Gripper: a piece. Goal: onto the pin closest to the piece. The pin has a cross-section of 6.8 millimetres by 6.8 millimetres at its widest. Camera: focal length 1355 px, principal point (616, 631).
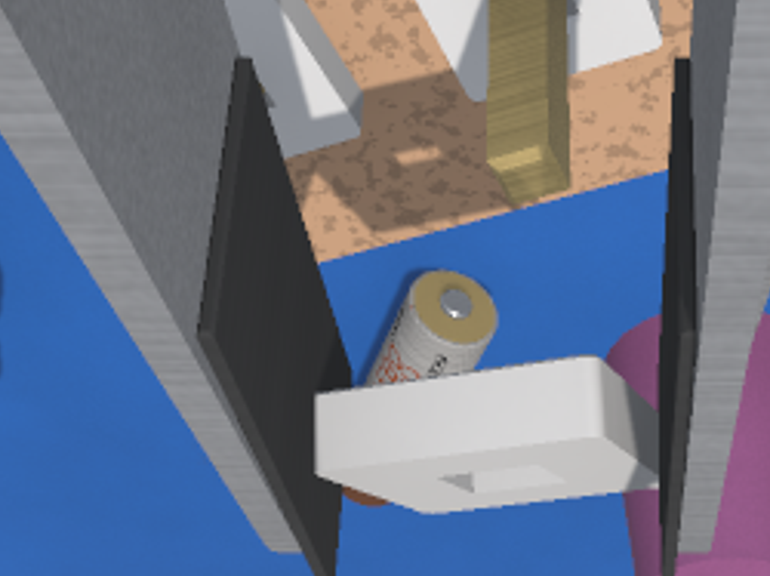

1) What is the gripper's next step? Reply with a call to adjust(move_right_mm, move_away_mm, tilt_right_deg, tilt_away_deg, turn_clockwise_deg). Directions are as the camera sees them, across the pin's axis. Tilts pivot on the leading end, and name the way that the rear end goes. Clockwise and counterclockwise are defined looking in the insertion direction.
adjust(2.8, 7.0, -4, -22, -2)
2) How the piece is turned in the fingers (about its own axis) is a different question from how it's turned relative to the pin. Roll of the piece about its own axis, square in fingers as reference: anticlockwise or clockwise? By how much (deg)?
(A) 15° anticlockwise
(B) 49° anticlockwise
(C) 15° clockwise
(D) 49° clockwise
A
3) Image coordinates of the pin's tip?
(529, 181)
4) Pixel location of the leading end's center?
(499, 406)
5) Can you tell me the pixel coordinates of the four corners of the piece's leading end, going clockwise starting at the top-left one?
(305, 393), (596, 351), (666, 417), (423, 448)
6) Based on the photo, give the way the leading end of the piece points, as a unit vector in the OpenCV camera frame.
[-0.07, -0.99, 0.07]
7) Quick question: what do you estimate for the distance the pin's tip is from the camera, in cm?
14.9 cm
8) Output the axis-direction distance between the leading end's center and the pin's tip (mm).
33.4 mm
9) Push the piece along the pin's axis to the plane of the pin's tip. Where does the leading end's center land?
(501, 129)
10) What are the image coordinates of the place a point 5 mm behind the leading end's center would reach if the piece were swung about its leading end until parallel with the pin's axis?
(499, 453)
